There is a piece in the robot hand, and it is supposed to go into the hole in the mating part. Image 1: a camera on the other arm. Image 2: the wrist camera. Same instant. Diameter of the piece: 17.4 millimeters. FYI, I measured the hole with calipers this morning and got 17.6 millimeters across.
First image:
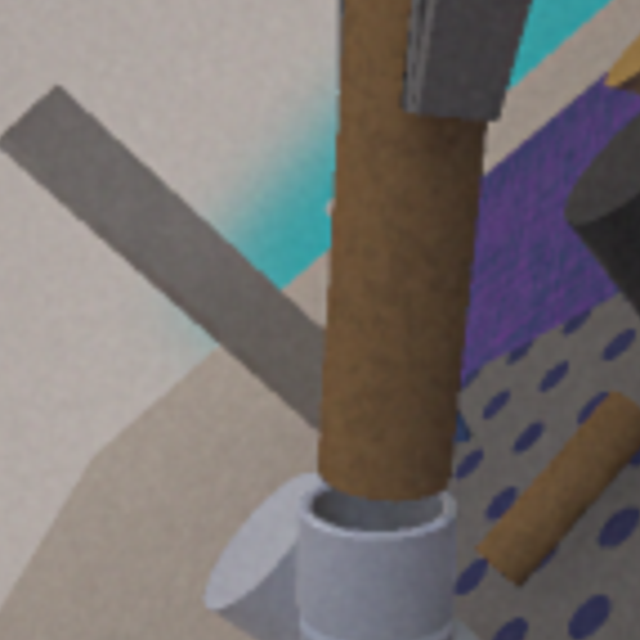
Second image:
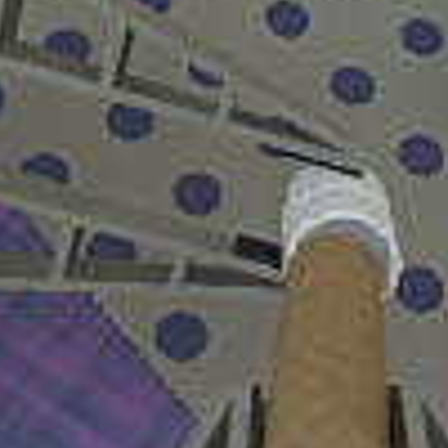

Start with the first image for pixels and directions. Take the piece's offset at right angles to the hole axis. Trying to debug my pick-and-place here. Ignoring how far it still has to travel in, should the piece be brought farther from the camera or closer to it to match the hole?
Farther
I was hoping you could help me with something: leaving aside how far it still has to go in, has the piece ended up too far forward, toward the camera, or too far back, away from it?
forward
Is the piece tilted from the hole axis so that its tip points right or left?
Left
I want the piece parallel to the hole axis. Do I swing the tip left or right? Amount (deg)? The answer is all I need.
Right, 4°
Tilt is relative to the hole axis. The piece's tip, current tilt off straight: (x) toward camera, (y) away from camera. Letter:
y
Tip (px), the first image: [384, 472]
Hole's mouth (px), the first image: [377, 502]
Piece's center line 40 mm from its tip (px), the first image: [409, 158]
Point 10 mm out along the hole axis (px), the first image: [378, 430]
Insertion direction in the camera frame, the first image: [0.00, 0.94, 0.34]
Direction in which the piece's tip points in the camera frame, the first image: [-0.06, 0.93, 0.37]
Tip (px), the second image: [334, 278]
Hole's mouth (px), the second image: [342, 267]
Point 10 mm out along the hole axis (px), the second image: [344, 288]
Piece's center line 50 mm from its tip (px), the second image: [327, 430]
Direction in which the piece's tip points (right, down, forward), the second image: [0.04, -0.34, 0.94]
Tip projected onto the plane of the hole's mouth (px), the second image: [333, 268]
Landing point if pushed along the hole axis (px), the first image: [383, 506]
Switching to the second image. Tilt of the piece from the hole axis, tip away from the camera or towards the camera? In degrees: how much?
Towards, 3°
